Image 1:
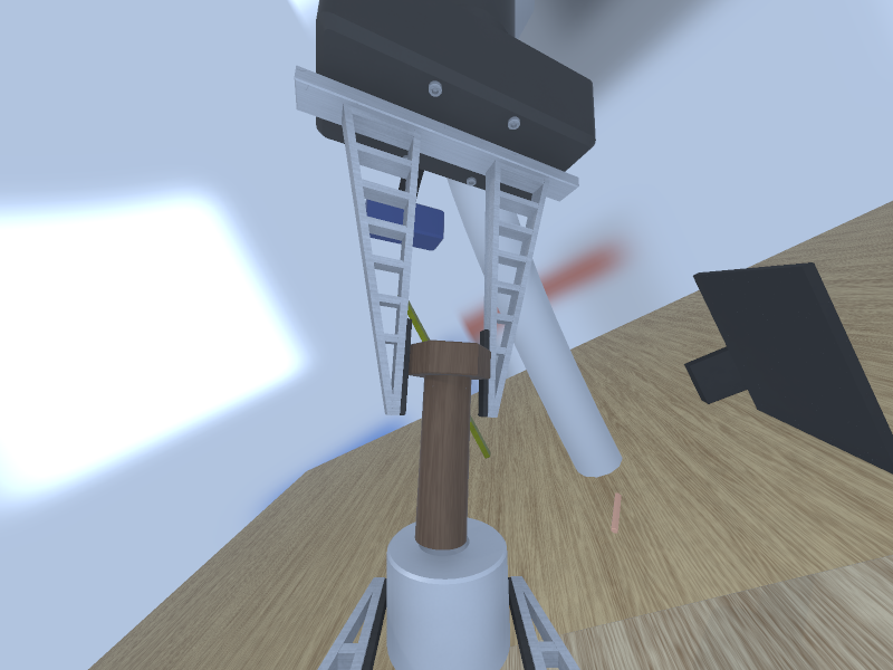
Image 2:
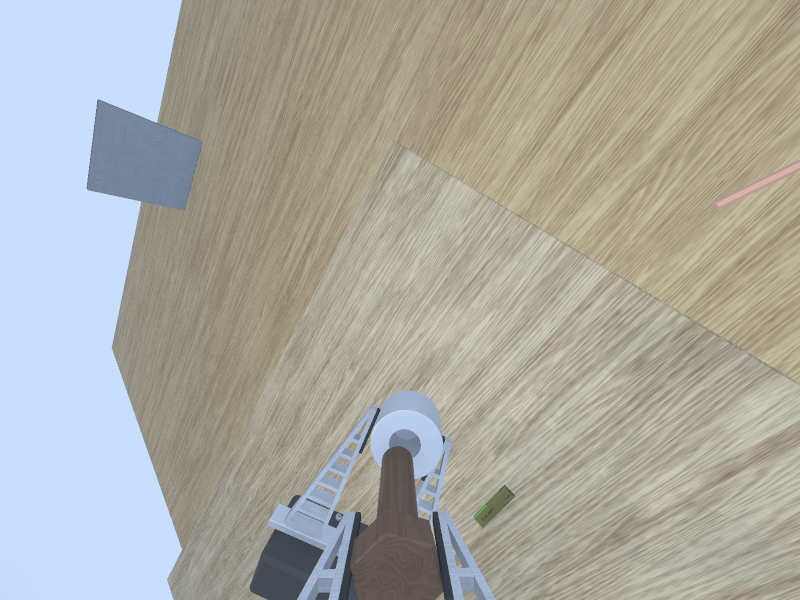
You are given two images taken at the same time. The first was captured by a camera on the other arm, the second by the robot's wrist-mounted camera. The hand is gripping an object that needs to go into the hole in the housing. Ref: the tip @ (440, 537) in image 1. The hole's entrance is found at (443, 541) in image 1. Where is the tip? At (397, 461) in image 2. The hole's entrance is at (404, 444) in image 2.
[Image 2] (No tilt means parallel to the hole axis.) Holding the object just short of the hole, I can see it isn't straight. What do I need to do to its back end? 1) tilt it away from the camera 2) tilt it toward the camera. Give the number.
1

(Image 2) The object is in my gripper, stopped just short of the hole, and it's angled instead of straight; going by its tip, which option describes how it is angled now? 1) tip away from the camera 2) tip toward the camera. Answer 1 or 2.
1

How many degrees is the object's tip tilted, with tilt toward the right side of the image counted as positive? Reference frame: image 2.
-5°

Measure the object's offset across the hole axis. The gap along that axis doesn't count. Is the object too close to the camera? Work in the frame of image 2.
No.

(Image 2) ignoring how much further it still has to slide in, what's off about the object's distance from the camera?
it's too far
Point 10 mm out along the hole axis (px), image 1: (443, 512)
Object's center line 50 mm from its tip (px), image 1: (447, 390)
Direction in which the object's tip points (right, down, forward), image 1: [-0.04, 0.98, -0.19]
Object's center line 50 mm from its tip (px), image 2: (397, 538)
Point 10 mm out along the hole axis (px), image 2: (403, 455)
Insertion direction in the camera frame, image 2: [0.07, -0.08, 0.99]
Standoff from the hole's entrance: 5 mm
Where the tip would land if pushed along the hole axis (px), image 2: (398, 455)
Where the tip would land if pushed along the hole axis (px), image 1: (441, 553)

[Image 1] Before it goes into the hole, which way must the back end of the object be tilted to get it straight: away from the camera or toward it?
The back end must be tilted 5° toward the camera.

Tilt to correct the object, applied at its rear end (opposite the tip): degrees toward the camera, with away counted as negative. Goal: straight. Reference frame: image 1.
5°
